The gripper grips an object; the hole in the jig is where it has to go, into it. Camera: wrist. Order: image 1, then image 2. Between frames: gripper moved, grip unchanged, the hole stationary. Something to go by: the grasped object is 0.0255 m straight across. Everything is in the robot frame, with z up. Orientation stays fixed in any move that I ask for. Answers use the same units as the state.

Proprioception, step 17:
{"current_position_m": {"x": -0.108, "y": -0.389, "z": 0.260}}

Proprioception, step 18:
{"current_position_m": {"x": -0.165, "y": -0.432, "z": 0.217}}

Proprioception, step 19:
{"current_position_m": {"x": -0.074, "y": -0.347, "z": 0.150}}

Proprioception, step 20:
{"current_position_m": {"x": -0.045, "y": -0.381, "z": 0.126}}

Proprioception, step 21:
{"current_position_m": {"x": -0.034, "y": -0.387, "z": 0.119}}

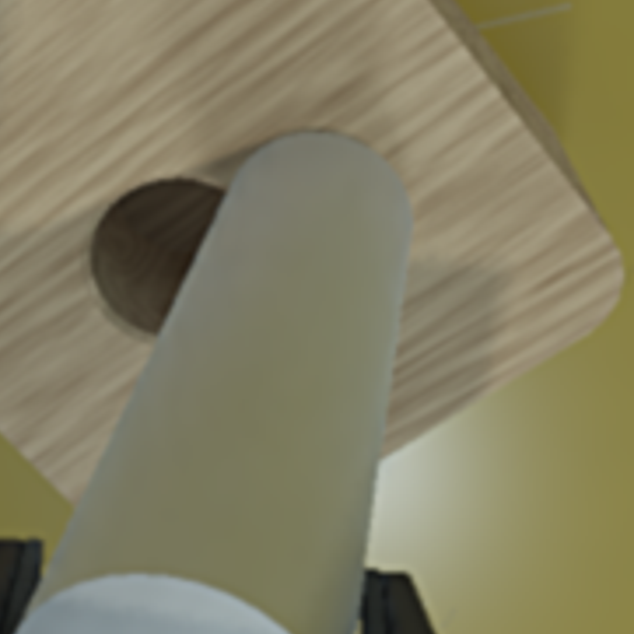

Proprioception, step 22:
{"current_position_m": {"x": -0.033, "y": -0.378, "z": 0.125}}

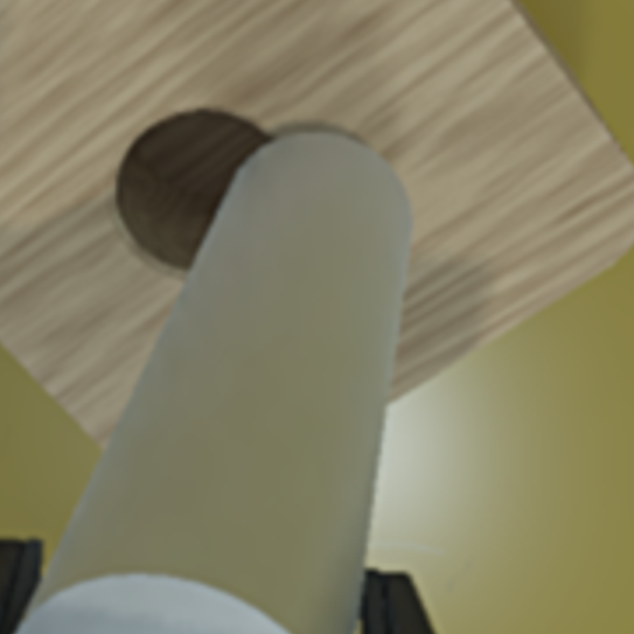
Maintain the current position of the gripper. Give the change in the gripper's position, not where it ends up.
{"x": 0.000, "y": 0.000, "z": 0.000}
